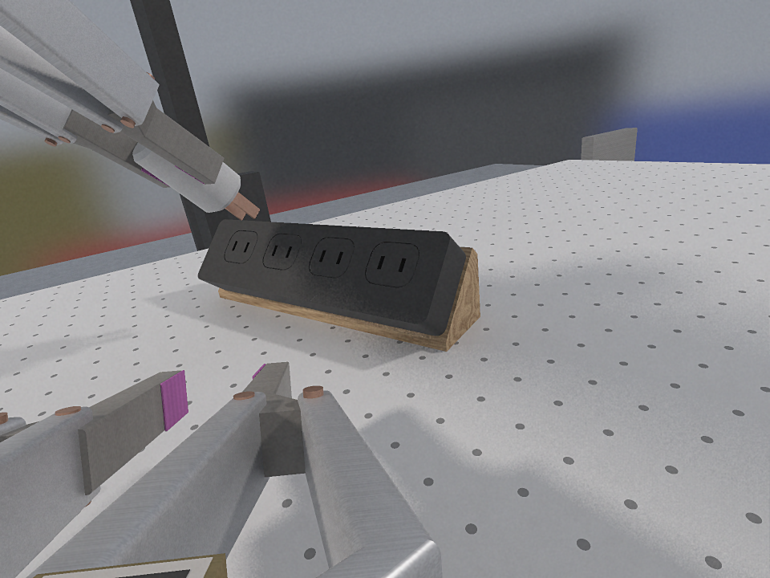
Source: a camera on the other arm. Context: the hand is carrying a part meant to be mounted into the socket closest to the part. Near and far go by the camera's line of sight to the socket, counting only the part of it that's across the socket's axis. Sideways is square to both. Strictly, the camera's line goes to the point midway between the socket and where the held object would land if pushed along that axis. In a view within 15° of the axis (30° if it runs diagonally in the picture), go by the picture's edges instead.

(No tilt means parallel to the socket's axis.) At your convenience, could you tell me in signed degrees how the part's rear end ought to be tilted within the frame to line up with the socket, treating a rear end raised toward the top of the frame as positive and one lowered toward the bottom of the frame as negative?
-5°

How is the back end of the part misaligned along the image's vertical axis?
Tilted up

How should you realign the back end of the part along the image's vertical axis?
Tilt it down

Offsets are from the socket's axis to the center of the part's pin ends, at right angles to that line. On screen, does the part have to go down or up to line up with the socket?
Down

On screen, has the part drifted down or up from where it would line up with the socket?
Up

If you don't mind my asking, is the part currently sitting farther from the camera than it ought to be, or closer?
farther

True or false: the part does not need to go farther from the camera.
True

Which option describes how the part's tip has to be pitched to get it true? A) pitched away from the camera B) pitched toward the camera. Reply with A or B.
A

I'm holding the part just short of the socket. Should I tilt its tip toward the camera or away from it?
Away from the camera.

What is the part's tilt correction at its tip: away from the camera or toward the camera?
The tip needs 8° away from the camera.
